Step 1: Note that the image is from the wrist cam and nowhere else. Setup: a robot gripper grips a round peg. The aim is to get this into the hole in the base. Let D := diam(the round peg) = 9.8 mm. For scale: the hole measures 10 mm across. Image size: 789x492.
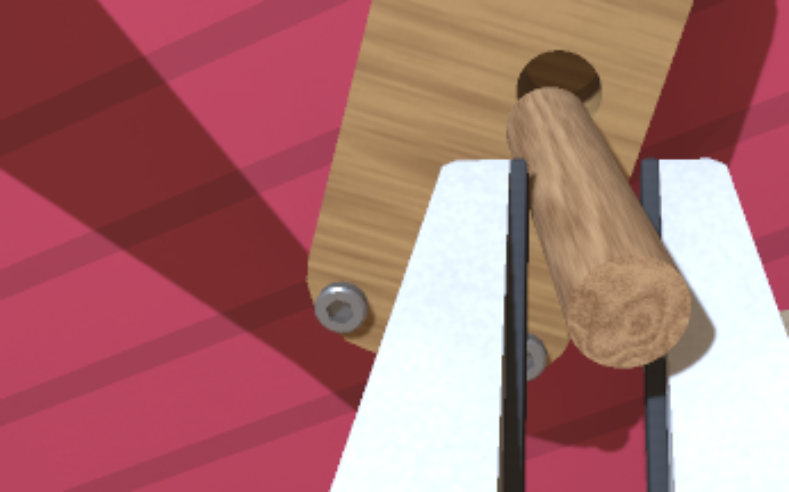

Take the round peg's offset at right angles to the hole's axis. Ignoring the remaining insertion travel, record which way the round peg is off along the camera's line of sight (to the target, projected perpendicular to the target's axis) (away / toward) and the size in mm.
Away, 3.1 mm
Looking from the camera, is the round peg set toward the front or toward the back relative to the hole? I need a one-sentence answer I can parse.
It is set toward the back.
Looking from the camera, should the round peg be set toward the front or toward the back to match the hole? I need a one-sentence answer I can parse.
It should be set toward the front.
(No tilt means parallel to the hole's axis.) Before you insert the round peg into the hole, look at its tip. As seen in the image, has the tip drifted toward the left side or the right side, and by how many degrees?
The left side, 10 degrees
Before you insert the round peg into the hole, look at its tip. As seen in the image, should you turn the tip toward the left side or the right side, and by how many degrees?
The right side, 10 degrees
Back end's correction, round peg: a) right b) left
b
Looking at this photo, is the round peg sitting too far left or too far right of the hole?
It's sitting too far left.
